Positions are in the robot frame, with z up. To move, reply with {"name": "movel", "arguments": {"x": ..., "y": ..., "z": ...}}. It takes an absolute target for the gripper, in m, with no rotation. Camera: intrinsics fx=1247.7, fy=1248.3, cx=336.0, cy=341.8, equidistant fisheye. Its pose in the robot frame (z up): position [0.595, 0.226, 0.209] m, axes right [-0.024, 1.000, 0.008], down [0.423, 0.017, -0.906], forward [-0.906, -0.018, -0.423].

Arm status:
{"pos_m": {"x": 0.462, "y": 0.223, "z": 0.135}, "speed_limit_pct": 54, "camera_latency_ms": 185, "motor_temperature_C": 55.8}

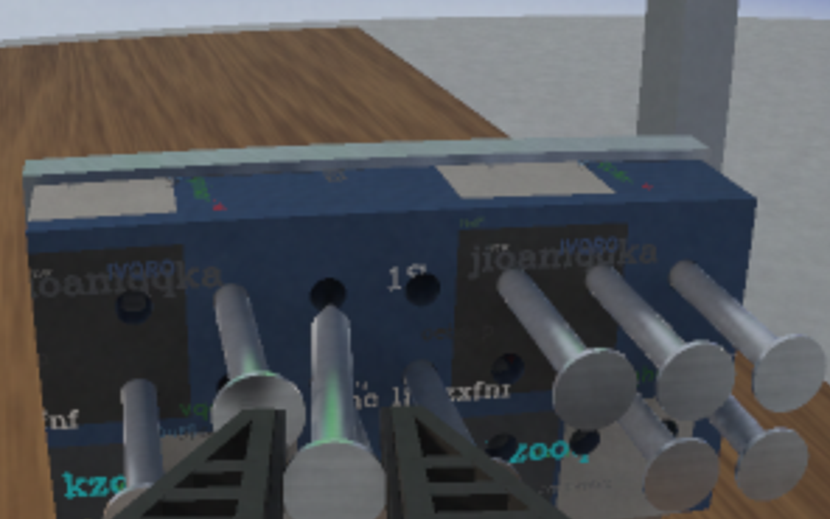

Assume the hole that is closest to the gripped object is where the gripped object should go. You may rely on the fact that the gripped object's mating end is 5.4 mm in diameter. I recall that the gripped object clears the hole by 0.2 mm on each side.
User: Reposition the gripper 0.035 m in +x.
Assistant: {"name": "movel", "arguments": {"x": 0.497, "y": 0.223, "z": 0.135}}
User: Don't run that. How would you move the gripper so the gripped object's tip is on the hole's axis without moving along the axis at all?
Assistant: {"name": "movel", "arguments": {"x": 0.462, "y": 0.223, "z": 0.136}}
